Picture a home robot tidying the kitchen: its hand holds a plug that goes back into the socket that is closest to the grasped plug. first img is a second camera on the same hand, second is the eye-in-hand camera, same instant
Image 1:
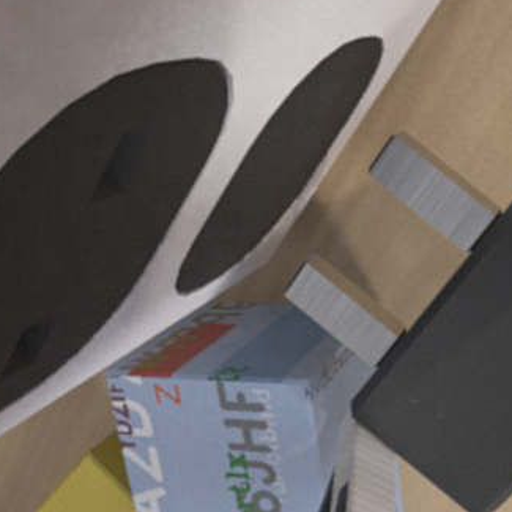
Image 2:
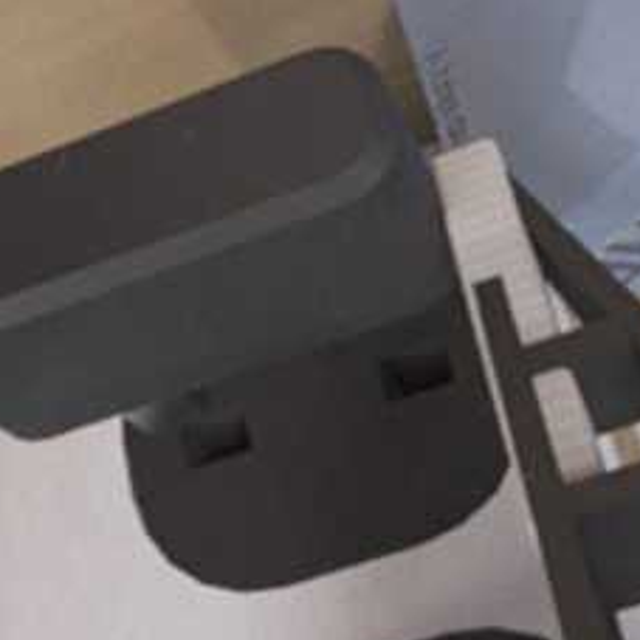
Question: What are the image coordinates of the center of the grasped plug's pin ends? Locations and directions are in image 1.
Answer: [339, 214]

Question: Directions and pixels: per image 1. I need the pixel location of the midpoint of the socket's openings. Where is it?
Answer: [282, 170]

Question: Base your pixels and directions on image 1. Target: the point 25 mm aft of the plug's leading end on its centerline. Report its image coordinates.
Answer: [483, 331]

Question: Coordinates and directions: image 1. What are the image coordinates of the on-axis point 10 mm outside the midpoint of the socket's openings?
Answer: [339, 216]

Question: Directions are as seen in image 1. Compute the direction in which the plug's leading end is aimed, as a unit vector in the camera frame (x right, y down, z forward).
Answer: [-0.78, -0.63, 0.03]

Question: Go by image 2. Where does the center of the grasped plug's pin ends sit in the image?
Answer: [282, 373]

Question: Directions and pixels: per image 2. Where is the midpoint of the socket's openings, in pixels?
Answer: [313, 404]

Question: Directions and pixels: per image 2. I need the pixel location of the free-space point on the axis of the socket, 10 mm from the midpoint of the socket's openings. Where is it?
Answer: [282, 374]

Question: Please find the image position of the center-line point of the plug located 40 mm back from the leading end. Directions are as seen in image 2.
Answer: [111, 207]

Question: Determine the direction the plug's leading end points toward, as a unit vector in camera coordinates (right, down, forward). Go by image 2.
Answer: [0.33, 0.42, 0.85]

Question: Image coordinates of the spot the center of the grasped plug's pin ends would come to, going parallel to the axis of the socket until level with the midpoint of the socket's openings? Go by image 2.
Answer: [311, 402]

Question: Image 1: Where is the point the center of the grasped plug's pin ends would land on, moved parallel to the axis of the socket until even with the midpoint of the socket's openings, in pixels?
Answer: [283, 169]

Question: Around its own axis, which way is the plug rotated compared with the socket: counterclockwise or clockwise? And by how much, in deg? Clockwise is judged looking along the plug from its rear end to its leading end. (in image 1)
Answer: 0°

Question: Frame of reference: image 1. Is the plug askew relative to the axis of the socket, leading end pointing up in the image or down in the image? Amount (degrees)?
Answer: 0°
